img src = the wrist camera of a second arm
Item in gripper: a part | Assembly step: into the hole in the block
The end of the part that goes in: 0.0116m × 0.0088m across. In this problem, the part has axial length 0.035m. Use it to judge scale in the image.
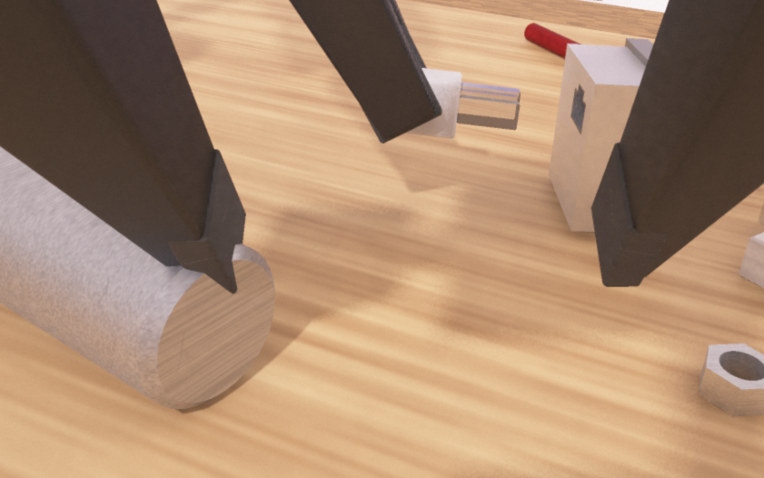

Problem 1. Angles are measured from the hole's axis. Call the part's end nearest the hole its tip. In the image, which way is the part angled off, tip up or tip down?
Tip down
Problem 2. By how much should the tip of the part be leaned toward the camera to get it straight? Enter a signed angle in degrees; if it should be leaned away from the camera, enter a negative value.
-5°
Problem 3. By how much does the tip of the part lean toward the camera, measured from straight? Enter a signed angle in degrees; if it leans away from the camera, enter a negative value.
5°
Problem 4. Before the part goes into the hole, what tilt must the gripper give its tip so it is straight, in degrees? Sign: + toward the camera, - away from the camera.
-5°
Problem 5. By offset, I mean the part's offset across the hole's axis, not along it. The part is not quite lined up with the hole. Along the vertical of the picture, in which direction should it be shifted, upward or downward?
Upward
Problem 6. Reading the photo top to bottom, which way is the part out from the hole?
Toward the bottom
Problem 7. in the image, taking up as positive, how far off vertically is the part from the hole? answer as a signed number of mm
-1 mm
